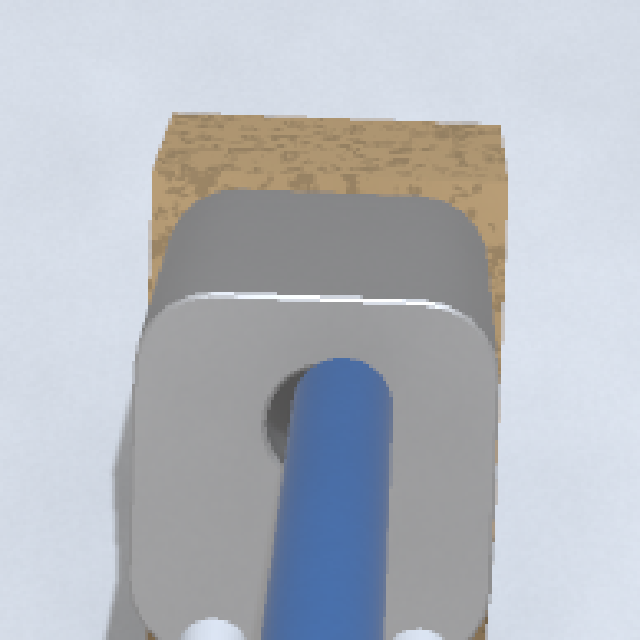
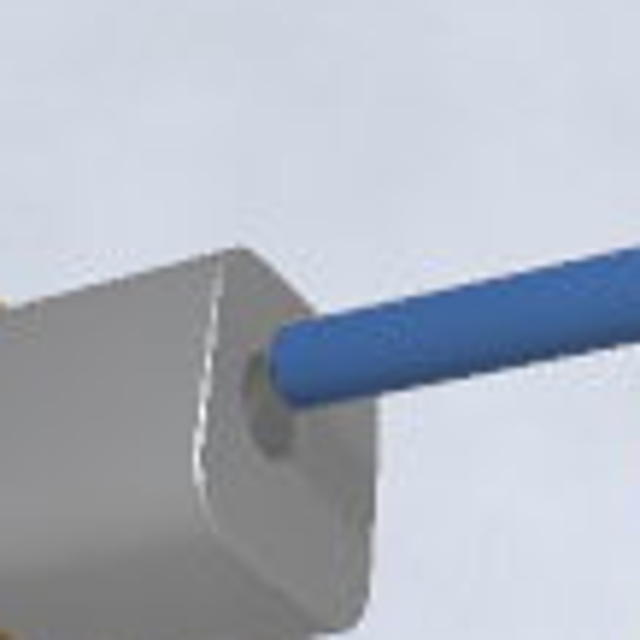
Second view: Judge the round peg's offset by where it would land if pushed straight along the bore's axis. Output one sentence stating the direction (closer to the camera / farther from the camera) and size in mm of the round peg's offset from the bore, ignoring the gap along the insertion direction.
The round peg is 2.0 mm closer to the camera.
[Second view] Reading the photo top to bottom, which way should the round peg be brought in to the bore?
Toward the bottom
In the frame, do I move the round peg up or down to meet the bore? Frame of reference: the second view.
down
